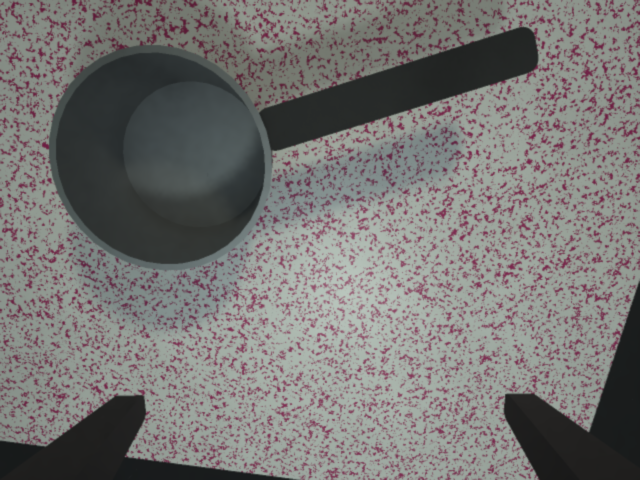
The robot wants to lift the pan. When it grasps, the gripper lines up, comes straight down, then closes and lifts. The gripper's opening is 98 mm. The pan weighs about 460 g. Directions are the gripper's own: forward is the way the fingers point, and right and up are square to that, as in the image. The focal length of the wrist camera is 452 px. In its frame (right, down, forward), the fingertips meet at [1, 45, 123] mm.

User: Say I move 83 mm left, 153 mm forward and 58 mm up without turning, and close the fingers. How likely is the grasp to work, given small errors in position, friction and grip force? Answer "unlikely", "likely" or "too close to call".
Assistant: unlikely

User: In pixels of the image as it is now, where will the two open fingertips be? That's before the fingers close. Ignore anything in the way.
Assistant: [92, 157] and [263, 156]
